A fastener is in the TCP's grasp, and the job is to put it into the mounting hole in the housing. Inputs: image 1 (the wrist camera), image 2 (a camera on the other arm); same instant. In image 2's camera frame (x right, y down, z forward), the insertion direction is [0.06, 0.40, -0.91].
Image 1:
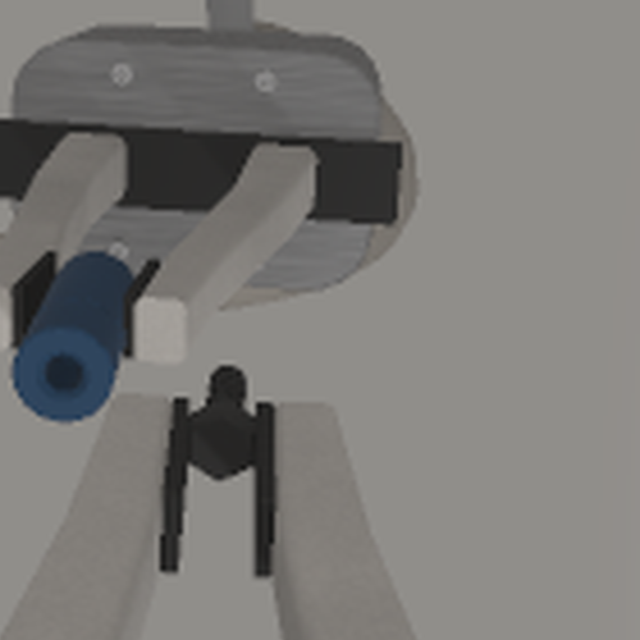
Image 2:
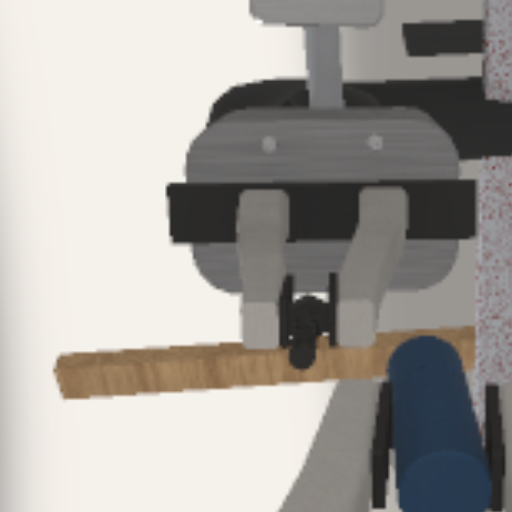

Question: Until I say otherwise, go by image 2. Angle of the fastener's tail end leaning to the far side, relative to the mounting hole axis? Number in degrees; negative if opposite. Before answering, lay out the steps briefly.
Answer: Leading end at [301, 358]
20 mm back along its center line: [308, 315]
If it were straight, that would be at [306, 315]
The difference has a component of 0.0 px to the far side
At about 4.51 px/mm, that's 0.0 / 4.51 = 0.0 mm
Its tail end leans asin(0.0 / 20) = 0° that way
Answer: 0

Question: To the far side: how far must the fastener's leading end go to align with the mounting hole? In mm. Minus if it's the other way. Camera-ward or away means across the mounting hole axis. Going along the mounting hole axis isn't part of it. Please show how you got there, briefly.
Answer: Image 2: leading end at [301, 358], mounting hole at [424, 369]
Image 1: leading end at [228, 381], mounting hole at [62, 375]
Let g be the gap along the axis, d the offset away from image 2's camera, and s the offset to the right in image 2
s ≈ -22.4 mm
In image 2 it looks 5.7 mm out along the axis: 0.46 g - 0.88 d - 0.13 s = 5.7
In image 1 it looks -7.3 mm out along the axis: 0.38 g + 0.87 d + 0.31 s = -7.3
Solving: g = 2.9 mm, d = -1.7 mm
Answer: 1.7

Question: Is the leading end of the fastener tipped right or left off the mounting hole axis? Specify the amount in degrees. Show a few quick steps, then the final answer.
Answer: Leading end at [301, 358]
20 mm back along its center line: [308, 315]
If it were straight, that would be at [306, 315]
The difference has a component of 2.5 px right
At about 4.93 px/mm, that's 2.5 / 4.93 = 0.5 mm
Its tail end leans asin(0.5 / 20) = 1° that way, so its leading end points left
Answer: left, 1°
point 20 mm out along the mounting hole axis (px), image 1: [38, 435]
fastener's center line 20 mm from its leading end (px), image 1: [221, 443]
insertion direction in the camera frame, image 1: [0.05, -0.31, 0.95]
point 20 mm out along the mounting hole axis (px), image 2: [416, 324]
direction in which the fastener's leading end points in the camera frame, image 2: [0.03, 0.40, -0.92]
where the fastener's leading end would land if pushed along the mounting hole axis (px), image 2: [301, 365]
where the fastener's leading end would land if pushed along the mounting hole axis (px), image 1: [228, 374]

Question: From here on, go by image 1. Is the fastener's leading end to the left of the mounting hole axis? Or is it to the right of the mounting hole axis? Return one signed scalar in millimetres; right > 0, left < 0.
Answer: 21.8

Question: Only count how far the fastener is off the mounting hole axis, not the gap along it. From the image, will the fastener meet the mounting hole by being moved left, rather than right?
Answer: Yes
